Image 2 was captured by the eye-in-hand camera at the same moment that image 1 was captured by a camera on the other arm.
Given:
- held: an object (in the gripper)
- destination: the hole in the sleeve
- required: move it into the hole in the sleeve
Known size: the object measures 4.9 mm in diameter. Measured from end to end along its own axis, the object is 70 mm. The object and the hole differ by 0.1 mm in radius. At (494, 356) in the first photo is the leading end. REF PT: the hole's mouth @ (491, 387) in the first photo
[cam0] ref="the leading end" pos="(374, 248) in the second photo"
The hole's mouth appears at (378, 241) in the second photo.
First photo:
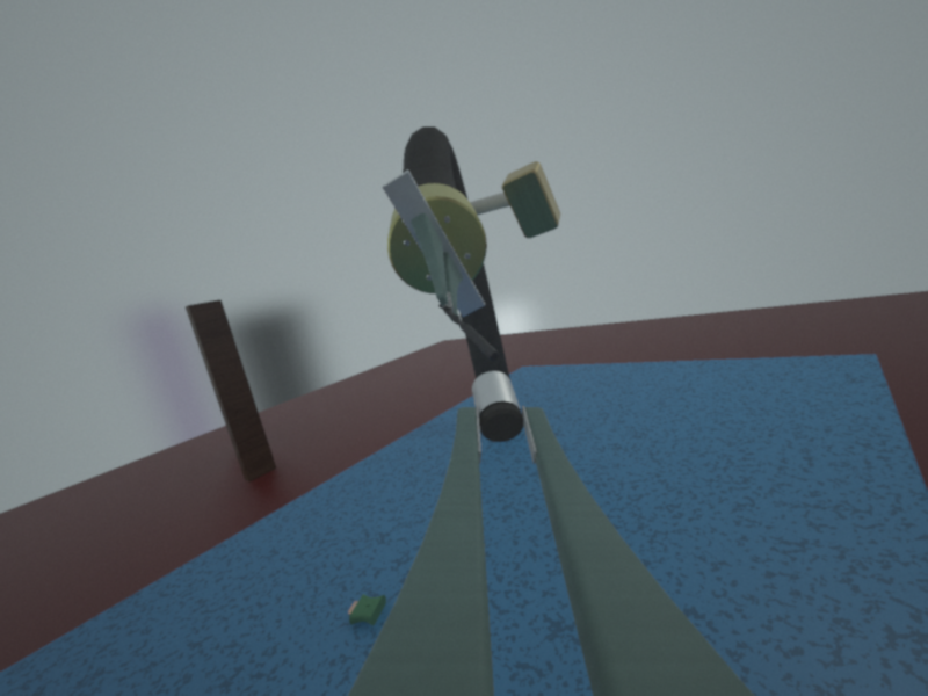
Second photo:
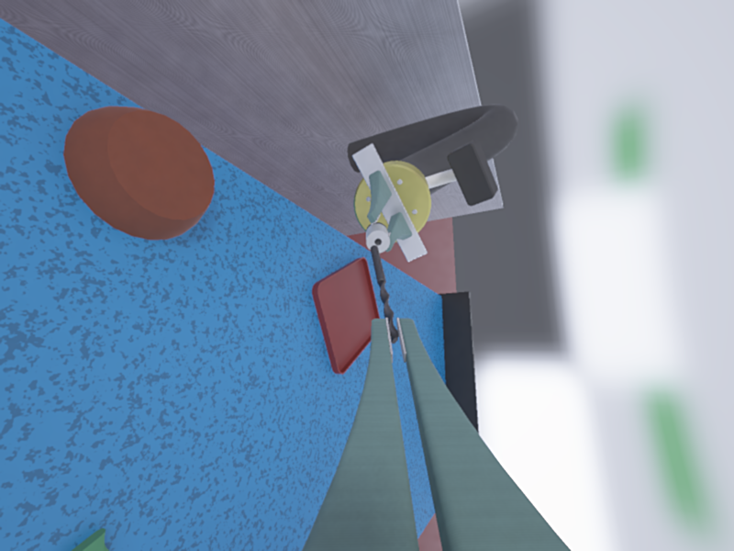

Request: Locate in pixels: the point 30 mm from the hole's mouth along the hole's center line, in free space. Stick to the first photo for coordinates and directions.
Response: (481, 349)

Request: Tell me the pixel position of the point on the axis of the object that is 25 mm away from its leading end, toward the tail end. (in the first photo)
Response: (472, 334)

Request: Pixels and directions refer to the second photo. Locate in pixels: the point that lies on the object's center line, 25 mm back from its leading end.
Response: (380, 274)

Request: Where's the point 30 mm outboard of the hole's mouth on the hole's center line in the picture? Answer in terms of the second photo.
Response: (380, 257)

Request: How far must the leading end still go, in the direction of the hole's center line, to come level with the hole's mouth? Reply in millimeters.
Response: 25.2 mm

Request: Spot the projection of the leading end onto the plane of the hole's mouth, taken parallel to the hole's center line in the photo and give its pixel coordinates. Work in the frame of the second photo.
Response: (372, 235)

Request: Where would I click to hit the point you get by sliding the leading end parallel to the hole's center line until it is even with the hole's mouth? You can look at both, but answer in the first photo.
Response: (505, 389)

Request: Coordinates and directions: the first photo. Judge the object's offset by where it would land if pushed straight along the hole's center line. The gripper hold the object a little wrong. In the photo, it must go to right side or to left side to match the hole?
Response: Left side

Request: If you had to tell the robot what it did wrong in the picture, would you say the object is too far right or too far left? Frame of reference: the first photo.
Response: I'd say it's too far right.

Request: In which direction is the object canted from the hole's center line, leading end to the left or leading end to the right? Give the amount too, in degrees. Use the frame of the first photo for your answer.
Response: right, 17 degrees

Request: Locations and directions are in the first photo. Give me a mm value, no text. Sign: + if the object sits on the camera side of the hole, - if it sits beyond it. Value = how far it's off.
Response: -2.9

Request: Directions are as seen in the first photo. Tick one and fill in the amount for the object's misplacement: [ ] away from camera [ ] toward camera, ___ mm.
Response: Away from camera, 2.9 mm
